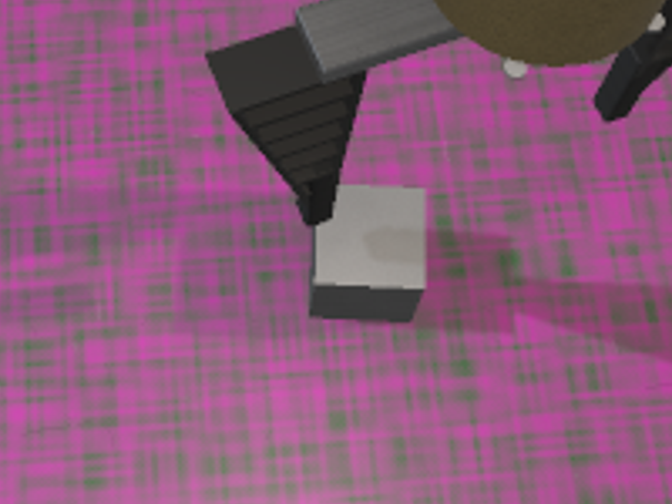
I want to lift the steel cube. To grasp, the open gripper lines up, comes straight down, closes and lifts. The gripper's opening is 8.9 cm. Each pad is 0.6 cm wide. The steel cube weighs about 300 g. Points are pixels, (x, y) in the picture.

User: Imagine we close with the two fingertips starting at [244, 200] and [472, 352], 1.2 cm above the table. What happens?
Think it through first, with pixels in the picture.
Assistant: Way in: clear.
The fingers overlap it by 2.2 cm from their tips.
Width at the pads: 4.1 cm
Once gripped, the pads press on it about 15° from head-on.
Weight: about 300 g
Center of mass: [365, 254], 0.7 cm horizontally from the middle of where it's gripped
The pads can hold that.
Answer: It's held firmly, and lifts cleanly.
